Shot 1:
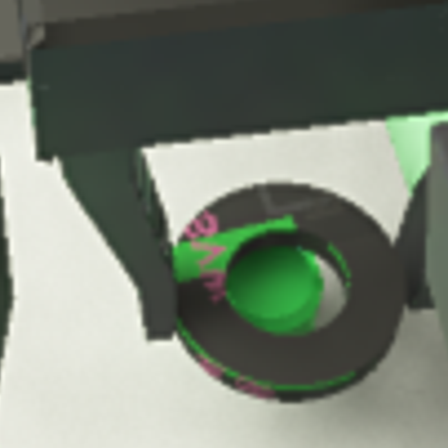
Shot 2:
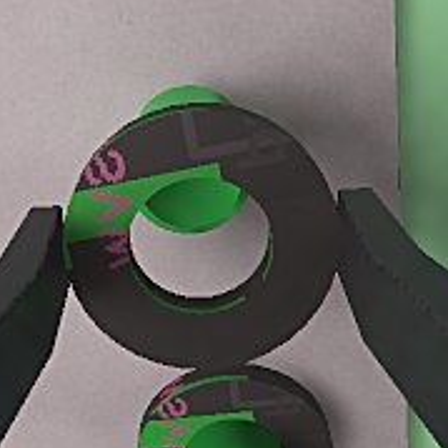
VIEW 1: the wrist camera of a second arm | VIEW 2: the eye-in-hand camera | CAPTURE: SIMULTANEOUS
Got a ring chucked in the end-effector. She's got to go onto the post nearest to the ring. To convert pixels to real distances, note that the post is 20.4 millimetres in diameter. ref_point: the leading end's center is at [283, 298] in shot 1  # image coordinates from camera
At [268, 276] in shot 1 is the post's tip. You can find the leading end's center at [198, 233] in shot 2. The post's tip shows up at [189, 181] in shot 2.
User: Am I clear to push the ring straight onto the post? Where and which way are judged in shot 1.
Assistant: Not yet. Swing the ring's tail end 5.3° toward the viewer, pivoting on its leading end. Shift the ring 3.4 mm to the left and 6.1 mm away from the viewer. Then guide it straight on.
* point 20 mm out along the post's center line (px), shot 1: [278, 225]
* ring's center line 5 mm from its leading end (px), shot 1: [286, 283]
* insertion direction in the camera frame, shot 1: [0.04, 0.45, 0.89]
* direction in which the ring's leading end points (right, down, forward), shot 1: [0.04, 0.54, 0.84]
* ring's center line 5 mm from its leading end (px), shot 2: [199, 244]
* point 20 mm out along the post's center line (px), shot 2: [190, 234]
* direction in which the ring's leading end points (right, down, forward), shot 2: [0.08, -0.36, 0.93]
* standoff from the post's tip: 5.1 mm
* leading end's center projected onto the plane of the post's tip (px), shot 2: [198, 220]
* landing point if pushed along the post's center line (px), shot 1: [281, 310]
